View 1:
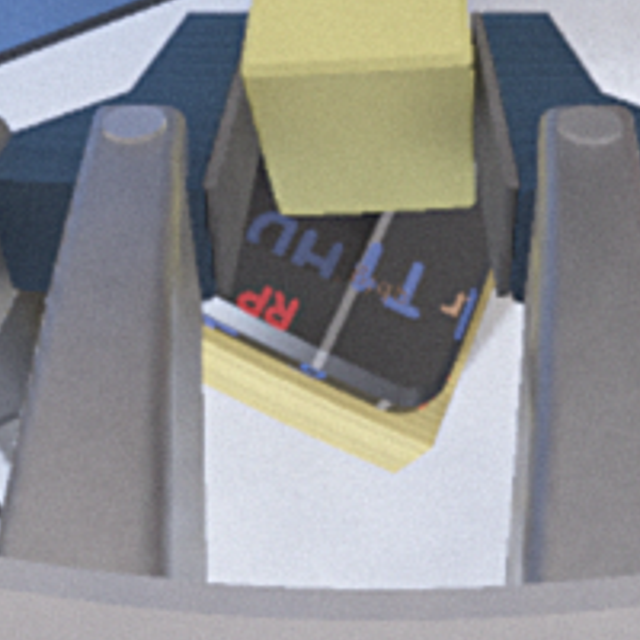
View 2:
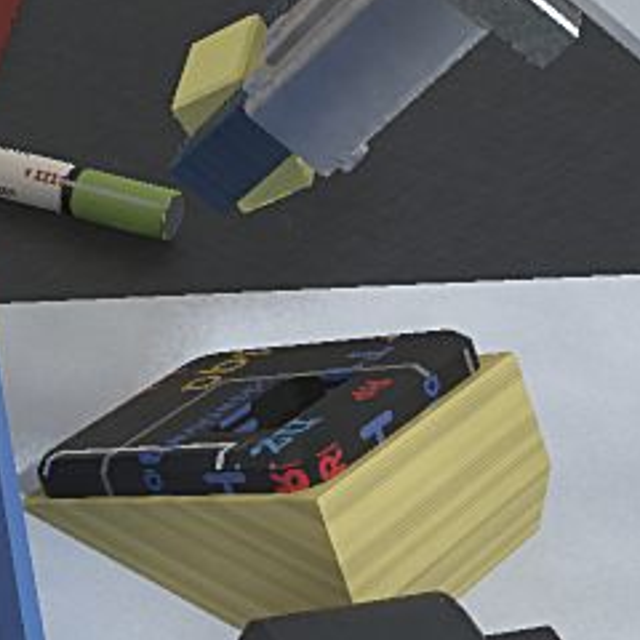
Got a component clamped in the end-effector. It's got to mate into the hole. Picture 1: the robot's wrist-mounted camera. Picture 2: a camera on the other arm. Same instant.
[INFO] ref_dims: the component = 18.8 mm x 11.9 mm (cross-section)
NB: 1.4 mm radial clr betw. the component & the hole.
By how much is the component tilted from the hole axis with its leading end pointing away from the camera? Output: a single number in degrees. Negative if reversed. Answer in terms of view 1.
-1.3

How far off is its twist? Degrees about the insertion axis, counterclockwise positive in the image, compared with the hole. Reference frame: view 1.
+21.4

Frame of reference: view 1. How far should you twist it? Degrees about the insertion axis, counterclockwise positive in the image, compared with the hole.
-21.4

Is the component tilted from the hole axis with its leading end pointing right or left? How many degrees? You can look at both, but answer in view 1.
Right, 20.4 deg

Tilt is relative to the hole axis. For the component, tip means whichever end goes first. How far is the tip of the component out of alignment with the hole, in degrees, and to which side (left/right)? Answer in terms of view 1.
20.4 degrees, right

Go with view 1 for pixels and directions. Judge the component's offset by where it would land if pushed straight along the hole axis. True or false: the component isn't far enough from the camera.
True

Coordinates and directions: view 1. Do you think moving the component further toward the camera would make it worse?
Yes
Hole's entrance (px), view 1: [296, 209]
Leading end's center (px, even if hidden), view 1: [377, 166]
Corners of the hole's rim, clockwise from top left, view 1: [249, 134], [387, 202], [346, 288], [201, 214]
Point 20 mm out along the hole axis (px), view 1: [325, 136]
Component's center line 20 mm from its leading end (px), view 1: [357, 23]
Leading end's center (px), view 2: [286, 166]
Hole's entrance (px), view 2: [282, 402]
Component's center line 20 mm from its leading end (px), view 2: [217, 64]
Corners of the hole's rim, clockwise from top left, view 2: [204, 433], [286, 377], [360, 371], [277, 429]
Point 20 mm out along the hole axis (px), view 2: [240, 283]
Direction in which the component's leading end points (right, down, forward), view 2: [0.59, 0.73, 0.35]
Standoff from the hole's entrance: 35.2 mm
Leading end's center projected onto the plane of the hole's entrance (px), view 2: [360, 380]
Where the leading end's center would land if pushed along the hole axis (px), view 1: [312, 292]

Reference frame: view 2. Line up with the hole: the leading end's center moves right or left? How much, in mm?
Left, 12.2 mm

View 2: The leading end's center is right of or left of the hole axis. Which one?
Right
